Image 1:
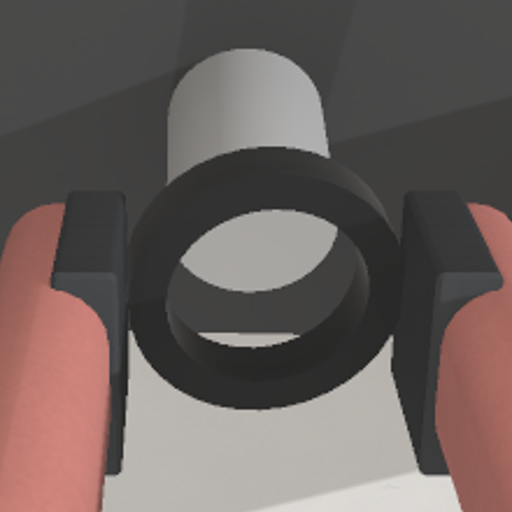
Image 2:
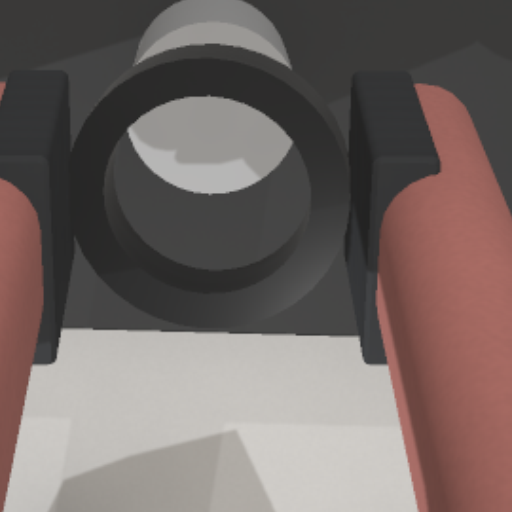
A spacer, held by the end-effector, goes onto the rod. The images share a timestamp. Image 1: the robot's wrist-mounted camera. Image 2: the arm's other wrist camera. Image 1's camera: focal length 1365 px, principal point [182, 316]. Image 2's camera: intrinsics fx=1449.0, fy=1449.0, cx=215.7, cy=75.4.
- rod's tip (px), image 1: [252, 223]
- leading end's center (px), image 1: [259, 266]
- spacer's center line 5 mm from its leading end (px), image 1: [265, 290]
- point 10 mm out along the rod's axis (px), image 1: [255, 270]
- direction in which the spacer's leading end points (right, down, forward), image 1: [-0.10, -0.56, 0.82]
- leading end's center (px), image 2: [212, 176]
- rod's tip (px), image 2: [212, 108]
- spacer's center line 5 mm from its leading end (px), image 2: [208, 191]
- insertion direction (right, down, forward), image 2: [-0.01, -0.18, 0.98]
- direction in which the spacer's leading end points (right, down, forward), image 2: [0.09, -0.25, 0.96]
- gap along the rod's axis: 15.4 mm
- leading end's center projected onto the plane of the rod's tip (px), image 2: [212, 145]
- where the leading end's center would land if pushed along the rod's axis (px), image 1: [253, 192]
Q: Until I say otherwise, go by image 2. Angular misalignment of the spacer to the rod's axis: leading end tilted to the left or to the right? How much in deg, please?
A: 6° right
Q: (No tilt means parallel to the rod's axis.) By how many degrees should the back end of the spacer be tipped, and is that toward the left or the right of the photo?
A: 6°, toward the right.
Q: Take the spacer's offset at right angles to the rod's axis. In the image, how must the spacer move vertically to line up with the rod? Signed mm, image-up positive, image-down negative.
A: +4.6 mm
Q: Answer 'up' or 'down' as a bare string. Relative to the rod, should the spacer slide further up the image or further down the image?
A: up
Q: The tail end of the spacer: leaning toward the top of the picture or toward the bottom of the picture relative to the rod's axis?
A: down
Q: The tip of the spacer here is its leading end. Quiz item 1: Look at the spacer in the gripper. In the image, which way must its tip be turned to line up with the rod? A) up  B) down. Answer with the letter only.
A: B
